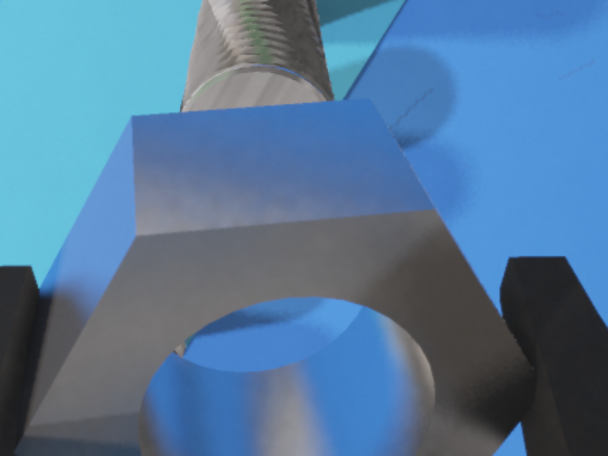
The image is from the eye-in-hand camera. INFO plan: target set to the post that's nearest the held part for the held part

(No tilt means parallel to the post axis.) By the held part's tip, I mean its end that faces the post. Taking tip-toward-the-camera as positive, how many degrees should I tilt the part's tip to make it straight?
-3 degrees

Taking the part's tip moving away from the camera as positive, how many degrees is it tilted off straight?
-3°

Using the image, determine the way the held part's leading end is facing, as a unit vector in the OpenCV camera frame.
[-0.15, -0.44, 0.88]

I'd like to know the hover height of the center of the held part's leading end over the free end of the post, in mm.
38.6 mm

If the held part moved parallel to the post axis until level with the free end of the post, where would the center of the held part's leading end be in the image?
(257, 127)

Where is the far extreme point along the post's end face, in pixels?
(257, 212)

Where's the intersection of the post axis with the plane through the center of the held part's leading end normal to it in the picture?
(256, 299)

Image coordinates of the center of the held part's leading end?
(256, 276)

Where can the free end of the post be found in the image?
(257, 144)

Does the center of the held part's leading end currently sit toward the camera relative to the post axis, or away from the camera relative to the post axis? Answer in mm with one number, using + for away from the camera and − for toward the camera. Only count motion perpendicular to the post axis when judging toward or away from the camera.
-2.7

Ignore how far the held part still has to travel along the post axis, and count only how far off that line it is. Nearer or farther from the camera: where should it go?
farther
